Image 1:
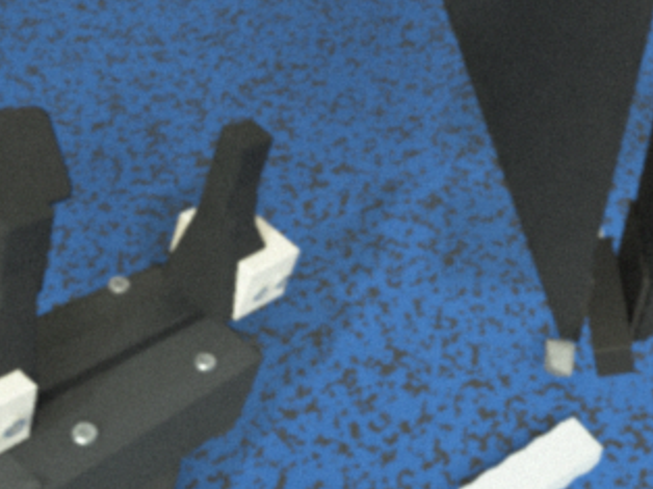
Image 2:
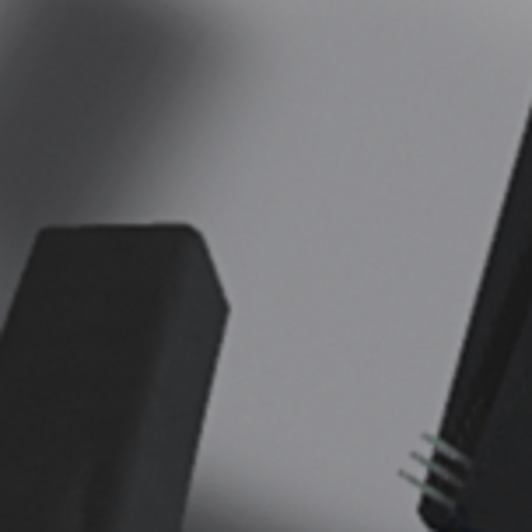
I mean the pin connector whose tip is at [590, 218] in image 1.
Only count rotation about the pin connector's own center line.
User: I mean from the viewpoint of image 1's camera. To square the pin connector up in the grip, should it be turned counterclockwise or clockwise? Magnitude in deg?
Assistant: 13° clockwise
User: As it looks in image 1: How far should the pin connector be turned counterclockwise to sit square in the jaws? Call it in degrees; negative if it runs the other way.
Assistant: -13
